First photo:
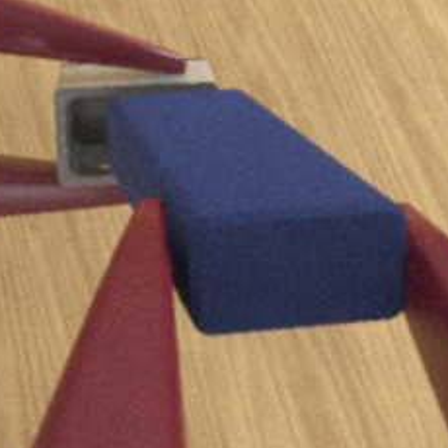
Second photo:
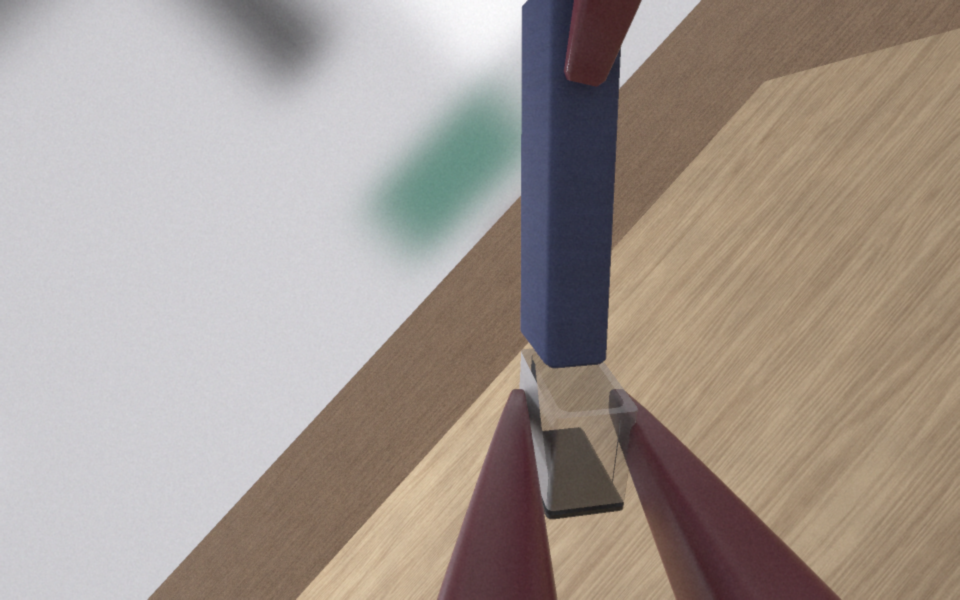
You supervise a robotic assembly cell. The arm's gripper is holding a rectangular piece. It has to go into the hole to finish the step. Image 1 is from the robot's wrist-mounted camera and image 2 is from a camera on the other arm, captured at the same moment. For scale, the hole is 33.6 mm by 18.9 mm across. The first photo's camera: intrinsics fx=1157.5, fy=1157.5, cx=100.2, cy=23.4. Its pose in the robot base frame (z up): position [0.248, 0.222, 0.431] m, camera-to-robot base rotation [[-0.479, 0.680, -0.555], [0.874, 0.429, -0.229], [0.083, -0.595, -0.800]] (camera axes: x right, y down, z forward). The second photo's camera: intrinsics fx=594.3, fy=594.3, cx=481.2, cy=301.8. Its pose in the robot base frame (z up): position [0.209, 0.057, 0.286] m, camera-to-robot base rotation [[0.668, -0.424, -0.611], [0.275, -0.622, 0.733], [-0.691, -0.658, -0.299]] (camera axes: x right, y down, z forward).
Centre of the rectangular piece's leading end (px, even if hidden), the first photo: (178, 130)
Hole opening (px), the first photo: (137, 134)
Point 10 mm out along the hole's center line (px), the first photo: (138, 144)
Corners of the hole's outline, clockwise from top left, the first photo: (64, 98), (208, 92), (211, 171), (68, 177)
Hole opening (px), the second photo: (574, 377)
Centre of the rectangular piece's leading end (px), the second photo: (560, 347)
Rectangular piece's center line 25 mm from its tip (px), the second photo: (562, 267)
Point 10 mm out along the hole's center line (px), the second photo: (577, 347)
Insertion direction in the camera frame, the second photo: [-0.01, 0.91, 0.41]
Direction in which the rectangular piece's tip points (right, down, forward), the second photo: [0.02, 0.96, 0.29]
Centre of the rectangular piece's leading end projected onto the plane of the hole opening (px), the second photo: (559, 362)
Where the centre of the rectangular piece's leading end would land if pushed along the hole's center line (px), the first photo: (177, 125)
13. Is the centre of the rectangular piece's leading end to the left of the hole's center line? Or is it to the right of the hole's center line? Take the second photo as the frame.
Left
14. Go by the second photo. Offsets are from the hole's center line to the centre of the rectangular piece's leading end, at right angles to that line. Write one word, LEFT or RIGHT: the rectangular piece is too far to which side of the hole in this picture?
LEFT
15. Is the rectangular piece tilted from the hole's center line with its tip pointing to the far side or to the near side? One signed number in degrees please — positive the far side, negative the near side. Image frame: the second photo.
-7
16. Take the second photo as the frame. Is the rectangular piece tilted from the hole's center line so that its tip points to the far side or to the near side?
Near side
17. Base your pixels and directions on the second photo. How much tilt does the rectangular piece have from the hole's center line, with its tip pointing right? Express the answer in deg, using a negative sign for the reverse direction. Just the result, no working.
3
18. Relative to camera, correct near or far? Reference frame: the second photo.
Near
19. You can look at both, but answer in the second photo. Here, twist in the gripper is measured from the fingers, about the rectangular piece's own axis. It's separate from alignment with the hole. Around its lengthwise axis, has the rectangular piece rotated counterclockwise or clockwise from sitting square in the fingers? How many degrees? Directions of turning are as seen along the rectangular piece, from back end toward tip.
3° counterclockwise
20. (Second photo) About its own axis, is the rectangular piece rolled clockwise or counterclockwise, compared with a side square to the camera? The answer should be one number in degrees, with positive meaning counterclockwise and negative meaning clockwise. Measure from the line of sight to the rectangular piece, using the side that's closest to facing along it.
18
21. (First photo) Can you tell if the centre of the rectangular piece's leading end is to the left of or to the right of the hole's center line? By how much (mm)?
9.1 mm right
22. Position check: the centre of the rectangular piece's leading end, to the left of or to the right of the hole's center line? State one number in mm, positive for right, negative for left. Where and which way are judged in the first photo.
9.1
